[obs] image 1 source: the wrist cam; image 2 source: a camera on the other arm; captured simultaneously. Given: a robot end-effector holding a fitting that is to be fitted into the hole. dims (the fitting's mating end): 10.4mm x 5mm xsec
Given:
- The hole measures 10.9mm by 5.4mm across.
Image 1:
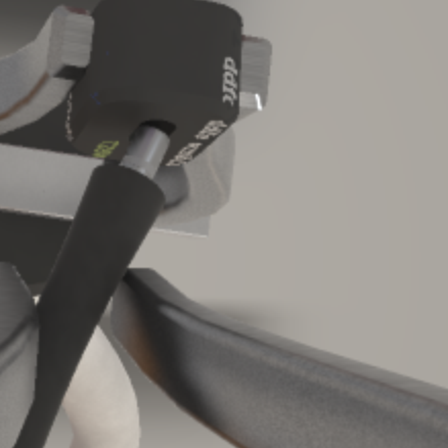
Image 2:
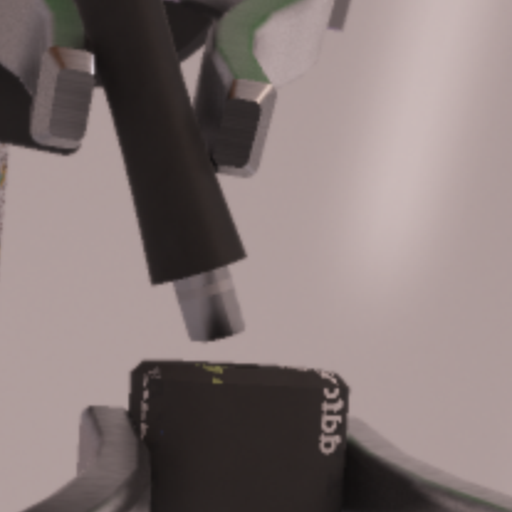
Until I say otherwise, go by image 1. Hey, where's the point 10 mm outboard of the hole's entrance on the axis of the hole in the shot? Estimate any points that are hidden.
(147,197)
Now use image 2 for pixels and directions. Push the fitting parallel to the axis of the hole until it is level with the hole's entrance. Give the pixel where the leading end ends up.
(216,363)
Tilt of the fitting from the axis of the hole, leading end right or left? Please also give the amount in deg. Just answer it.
right, 20°
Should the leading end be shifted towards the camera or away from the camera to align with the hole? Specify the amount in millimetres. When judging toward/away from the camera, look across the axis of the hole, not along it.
towards, 4 mm
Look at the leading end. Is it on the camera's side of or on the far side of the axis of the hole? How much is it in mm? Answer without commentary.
far side, 4 mm
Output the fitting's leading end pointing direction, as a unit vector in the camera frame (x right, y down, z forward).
[0.30, 0.94, 0.14]
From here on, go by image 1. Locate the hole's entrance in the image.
(151,133)
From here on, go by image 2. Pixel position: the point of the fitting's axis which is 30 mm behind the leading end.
(143,83)
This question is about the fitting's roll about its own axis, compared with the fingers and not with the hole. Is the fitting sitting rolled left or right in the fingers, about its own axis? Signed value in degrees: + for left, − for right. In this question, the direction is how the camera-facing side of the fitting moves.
-8
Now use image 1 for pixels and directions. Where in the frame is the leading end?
(150,142)
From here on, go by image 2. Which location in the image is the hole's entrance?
(235,365)
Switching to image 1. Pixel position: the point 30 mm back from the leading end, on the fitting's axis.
(61,325)
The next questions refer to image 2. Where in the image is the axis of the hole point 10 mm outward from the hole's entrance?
(241,277)
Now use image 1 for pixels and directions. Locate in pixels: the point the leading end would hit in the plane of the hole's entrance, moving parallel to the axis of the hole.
(152,121)
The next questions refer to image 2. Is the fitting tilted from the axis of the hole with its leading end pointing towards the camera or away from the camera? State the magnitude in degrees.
away, 6°
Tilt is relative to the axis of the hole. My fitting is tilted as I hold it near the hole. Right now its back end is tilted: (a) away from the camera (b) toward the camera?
b
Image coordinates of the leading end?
(217,335)
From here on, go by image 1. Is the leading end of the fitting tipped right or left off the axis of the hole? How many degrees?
right, 20°
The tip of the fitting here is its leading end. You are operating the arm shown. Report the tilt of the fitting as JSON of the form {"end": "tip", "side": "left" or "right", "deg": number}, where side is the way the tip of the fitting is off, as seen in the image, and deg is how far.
{"end": "tip", "side": "right", "deg": 20}
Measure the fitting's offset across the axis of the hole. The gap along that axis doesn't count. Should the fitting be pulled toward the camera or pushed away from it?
pushed
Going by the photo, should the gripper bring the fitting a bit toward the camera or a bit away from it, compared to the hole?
A bit away from the camera, 5 mm.
